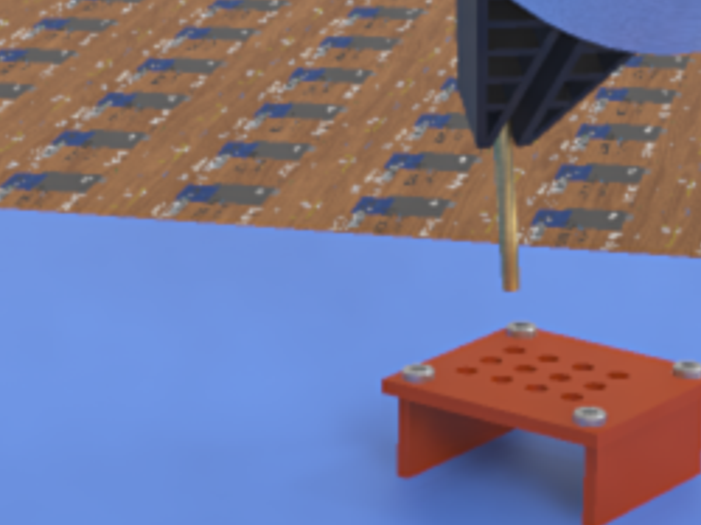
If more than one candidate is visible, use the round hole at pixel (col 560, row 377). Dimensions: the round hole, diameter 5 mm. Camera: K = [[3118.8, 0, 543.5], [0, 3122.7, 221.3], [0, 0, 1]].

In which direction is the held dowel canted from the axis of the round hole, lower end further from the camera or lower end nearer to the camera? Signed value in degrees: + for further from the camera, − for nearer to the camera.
+2

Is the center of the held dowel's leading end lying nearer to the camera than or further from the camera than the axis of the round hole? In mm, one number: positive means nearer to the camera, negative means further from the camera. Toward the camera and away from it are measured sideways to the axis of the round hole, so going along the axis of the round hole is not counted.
-29.3

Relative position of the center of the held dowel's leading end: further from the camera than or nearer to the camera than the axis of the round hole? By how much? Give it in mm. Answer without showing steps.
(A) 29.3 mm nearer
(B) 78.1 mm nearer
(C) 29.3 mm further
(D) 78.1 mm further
C

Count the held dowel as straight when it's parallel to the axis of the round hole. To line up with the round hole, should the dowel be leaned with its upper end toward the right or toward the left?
Its upper end should be leaned toward the right.

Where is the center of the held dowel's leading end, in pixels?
(511, 288)

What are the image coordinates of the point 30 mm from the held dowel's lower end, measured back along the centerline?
(503, 159)

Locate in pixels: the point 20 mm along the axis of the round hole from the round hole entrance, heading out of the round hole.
(563, 287)

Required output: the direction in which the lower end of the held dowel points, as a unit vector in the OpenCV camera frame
[0.05, 0.95, 0.31]

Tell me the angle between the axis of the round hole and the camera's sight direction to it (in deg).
71 degrees

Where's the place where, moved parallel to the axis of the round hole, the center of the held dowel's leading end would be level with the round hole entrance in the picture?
(509, 333)
